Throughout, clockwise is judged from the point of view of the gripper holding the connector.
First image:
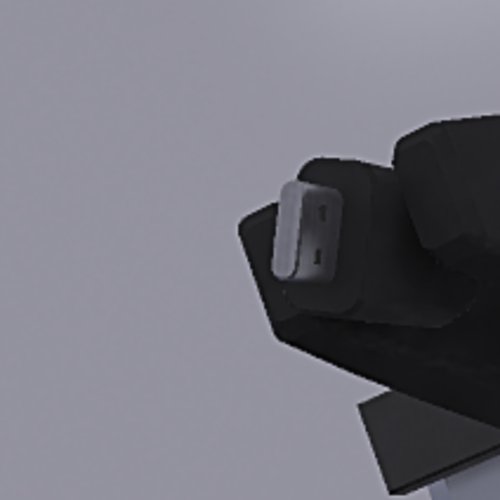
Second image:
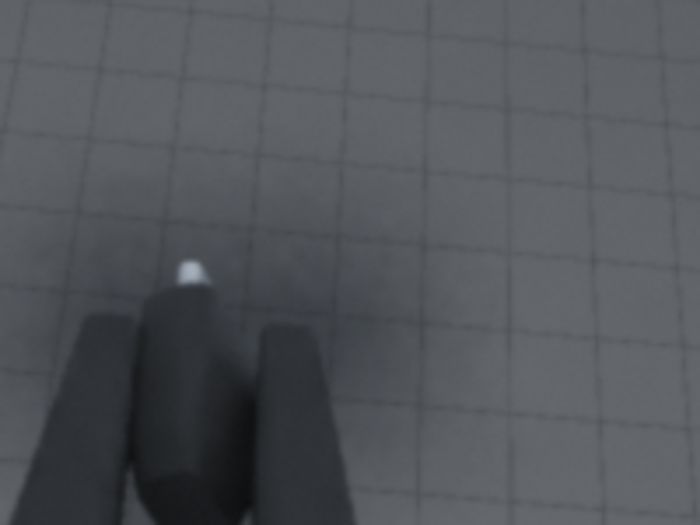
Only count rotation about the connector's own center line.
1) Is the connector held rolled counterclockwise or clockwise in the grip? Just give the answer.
Counterclockwise

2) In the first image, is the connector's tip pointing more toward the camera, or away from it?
Toward

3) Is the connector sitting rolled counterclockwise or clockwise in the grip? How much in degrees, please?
Counterclockwise, 29 degrees
